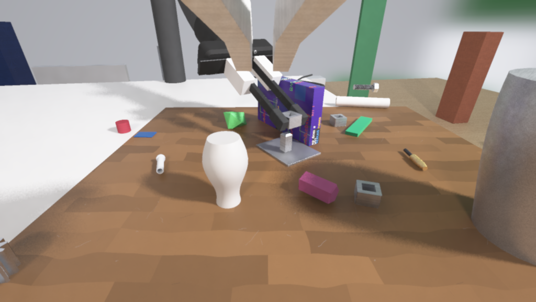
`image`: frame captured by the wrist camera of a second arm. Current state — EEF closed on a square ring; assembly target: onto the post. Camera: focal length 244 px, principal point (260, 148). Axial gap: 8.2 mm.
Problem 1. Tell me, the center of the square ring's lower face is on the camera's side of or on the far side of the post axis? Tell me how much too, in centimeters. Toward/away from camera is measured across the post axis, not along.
Hard to tell from this view: somewhere between 0.10 cm to the camera's side and 1.10 cm to the far side. A closer look or another angle would help.
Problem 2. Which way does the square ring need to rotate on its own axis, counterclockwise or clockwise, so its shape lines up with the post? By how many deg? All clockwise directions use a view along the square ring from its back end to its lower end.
Can't tell exactly from this view: probably between 22° clockwise and 7° counterclockwise. A closer look or another angle would help.
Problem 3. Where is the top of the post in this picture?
(286, 133)
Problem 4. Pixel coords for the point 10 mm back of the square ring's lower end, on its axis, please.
(290, 116)
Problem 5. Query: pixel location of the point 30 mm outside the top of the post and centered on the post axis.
(287, 107)
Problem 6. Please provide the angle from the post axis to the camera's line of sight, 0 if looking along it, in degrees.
67°
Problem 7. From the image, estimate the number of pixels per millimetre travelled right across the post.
0.9
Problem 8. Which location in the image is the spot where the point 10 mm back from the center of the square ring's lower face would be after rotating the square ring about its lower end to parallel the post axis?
(290, 116)
